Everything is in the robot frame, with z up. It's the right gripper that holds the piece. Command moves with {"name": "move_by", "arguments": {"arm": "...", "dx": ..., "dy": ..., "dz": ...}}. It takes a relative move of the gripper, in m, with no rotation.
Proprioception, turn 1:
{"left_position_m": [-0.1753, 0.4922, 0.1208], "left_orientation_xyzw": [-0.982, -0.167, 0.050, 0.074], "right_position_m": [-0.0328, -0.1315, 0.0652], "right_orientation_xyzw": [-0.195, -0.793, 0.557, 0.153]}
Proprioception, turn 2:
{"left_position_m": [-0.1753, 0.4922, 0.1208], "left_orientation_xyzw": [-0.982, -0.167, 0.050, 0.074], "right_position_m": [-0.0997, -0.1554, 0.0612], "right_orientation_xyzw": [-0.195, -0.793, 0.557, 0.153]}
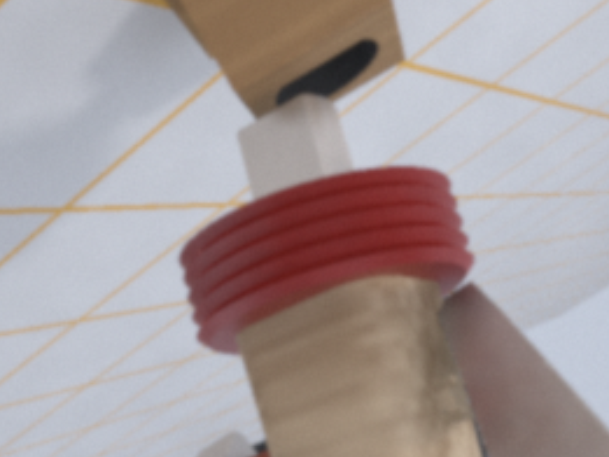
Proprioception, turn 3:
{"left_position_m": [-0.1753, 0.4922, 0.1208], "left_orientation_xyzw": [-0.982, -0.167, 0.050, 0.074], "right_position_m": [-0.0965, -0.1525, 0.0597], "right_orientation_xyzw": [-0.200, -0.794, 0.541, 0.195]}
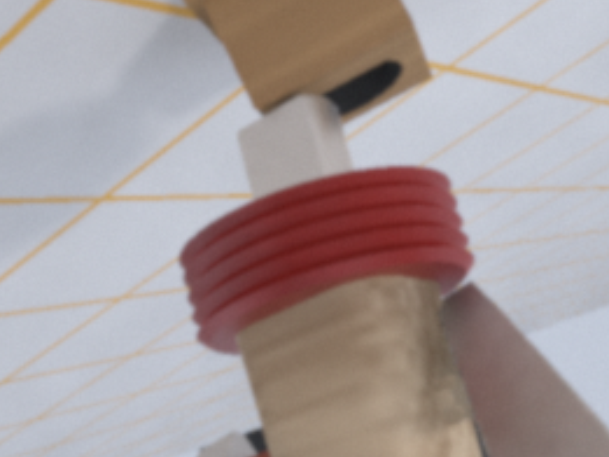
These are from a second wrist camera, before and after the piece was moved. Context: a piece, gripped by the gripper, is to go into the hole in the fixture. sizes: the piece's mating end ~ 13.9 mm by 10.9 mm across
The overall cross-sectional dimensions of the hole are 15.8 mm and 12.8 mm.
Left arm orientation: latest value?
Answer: [-0.982, -0.167, 0.050, 0.074]

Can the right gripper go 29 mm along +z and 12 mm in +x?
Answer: {"name": "move_by", "arguments": {"arm": "right", "dx": 0.0120, "dy": 0.0000, "dz": 0.0290}}
